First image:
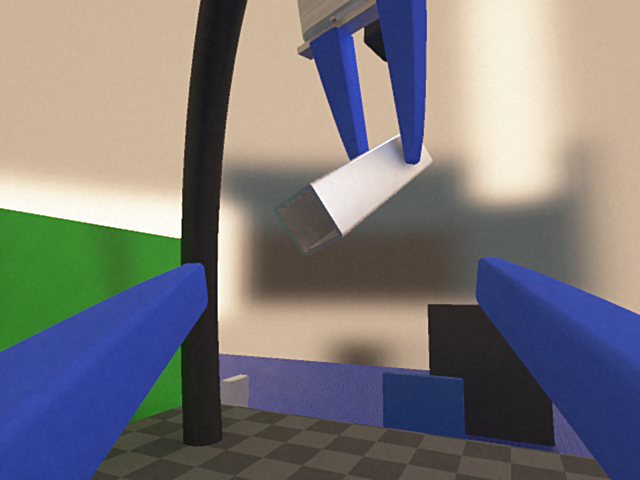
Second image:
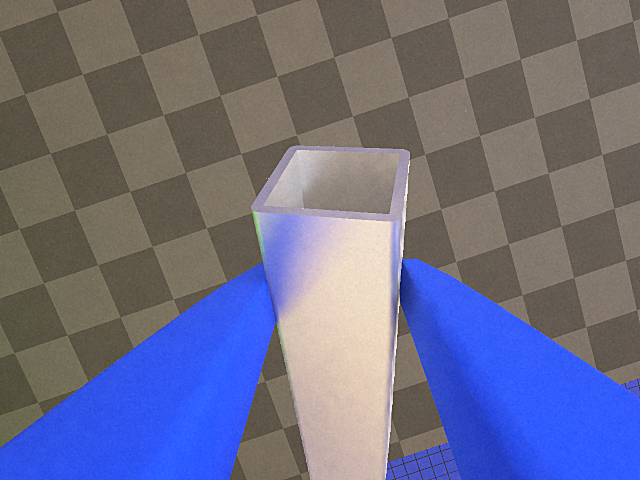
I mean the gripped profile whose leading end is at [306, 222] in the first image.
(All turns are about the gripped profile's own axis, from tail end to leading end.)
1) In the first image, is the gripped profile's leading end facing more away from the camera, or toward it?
Toward

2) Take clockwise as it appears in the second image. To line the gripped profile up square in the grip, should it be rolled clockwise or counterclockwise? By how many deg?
Counterclockwise, 12°

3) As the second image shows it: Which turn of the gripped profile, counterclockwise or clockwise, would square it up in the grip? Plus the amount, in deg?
Counterclockwise, 12°

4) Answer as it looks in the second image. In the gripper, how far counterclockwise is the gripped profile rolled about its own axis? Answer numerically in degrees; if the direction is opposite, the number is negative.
-12

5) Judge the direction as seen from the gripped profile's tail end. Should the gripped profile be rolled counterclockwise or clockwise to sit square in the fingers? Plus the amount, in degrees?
Counterclockwise, 12°
